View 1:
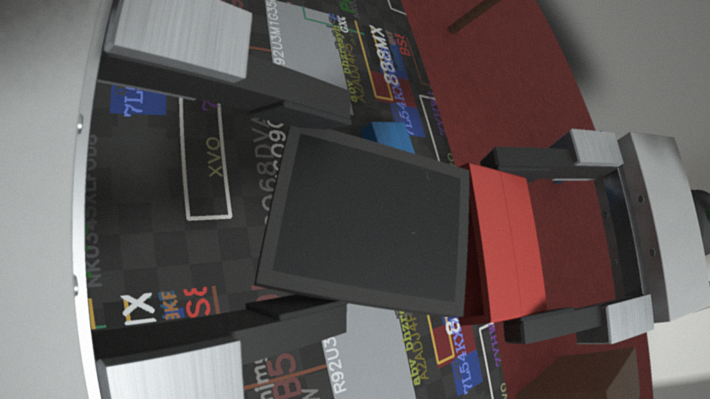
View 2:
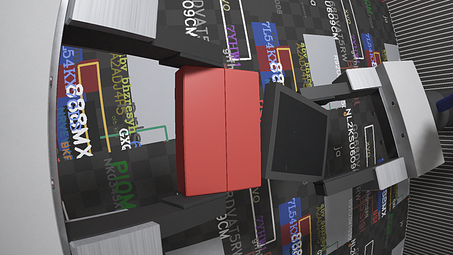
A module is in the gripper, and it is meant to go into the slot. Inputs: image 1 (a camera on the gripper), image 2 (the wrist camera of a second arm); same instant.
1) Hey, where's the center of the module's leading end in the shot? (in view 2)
(265, 128)
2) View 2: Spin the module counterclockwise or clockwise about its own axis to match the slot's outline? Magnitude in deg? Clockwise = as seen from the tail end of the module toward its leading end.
Counterclockwise, 1 degree
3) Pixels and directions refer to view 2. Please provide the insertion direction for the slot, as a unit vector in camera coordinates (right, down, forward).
[-0.89, 0.01, -0.45]
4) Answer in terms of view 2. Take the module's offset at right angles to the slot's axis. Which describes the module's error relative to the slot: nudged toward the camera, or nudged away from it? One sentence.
It's nudged toward the camera.
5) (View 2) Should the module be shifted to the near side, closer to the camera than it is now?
No
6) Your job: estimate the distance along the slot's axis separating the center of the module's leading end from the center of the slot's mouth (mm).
8 mm
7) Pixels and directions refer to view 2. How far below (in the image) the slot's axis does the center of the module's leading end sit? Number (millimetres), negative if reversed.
0
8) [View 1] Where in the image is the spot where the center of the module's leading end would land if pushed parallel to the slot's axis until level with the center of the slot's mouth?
(472, 242)
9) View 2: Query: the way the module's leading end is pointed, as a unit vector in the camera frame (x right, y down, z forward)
[-0.75, -0.20, -0.63]
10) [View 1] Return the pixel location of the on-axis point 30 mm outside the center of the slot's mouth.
(419, 242)
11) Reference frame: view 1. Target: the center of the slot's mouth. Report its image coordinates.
(465, 244)
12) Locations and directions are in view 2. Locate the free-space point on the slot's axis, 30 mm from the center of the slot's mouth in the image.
(285, 128)
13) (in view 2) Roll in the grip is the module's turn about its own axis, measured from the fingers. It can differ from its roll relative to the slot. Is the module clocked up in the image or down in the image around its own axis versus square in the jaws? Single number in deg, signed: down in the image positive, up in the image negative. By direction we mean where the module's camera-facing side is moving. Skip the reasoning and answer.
17
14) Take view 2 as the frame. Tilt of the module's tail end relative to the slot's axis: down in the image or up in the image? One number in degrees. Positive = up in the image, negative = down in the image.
-12
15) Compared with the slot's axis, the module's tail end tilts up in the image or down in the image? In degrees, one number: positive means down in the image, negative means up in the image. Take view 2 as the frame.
12
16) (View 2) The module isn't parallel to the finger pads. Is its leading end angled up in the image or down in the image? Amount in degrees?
Up, 12 degrees
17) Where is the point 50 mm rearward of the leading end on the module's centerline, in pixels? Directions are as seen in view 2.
(303, 140)
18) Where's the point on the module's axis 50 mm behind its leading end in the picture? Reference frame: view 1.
(357, 218)
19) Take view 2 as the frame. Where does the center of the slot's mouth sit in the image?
(252, 129)
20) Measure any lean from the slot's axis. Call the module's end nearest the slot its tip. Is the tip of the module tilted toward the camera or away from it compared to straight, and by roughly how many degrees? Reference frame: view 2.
Toward the camera, 14°
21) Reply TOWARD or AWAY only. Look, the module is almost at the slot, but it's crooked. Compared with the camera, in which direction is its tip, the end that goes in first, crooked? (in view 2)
TOWARD
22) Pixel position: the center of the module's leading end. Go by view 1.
(461, 242)
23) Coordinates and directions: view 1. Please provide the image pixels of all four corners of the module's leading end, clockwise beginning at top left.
(457, 178), (469, 170), (463, 316), (449, 317)
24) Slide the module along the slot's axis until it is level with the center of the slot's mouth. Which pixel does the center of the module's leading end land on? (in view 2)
(255, 128)
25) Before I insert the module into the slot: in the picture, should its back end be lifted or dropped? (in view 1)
Dropped
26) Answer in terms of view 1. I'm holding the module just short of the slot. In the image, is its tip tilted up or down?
Down
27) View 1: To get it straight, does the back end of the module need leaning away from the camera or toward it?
Toward the camera
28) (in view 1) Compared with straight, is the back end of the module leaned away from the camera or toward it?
Away from the camera
